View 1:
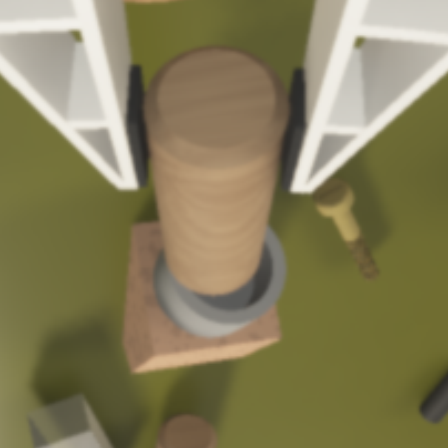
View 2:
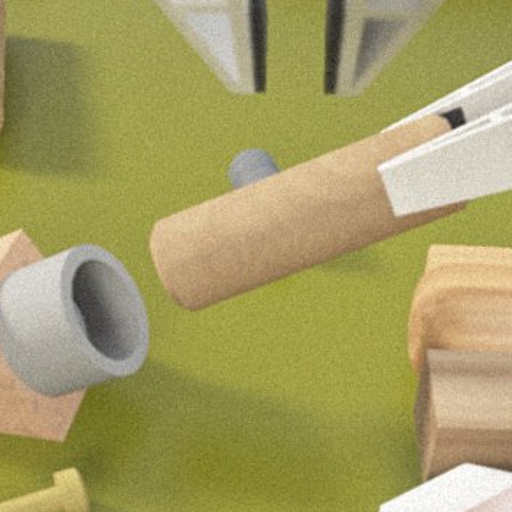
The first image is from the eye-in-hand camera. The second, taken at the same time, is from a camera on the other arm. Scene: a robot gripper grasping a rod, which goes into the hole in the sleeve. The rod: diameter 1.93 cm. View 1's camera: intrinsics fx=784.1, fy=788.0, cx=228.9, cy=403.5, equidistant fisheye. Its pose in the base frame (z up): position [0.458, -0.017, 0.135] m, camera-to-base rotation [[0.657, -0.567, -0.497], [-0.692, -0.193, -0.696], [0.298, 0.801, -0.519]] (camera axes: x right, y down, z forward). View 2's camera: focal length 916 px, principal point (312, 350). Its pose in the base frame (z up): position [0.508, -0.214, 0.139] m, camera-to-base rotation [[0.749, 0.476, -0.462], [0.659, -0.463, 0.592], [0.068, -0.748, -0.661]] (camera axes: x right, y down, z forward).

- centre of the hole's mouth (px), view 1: (228, 264)
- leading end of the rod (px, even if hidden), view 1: (212, 251)
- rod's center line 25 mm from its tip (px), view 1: (214, 203)
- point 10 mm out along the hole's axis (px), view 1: (241, 252)
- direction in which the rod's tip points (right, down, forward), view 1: [-0.03, 0.15, 0.99]
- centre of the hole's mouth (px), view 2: (107, 309)
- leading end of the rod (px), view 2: (167, 270)
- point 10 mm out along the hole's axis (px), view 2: (148, 294)
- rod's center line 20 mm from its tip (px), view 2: (260, 234)
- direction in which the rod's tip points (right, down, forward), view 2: [-0.93, 0.34, 0.13]
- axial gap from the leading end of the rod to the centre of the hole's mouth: 12.4 mm
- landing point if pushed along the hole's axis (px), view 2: (117, 288)
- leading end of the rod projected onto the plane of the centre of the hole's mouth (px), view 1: (197, 267)

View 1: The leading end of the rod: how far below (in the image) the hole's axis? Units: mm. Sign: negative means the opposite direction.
1.2

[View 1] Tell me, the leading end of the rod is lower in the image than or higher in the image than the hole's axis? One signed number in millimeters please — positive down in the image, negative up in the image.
1.2

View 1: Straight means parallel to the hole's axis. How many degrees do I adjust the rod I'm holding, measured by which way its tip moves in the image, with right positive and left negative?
-15°

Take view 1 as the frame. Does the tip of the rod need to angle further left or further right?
Further left

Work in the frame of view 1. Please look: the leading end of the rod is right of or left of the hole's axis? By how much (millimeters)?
6.9 mm left

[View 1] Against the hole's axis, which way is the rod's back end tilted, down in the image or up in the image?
up

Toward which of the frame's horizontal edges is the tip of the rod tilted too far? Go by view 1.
Toward the bottom edge

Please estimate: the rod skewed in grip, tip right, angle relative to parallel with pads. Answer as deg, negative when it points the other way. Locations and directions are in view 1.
0

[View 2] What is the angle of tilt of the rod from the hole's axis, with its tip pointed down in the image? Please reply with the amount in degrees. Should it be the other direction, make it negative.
1
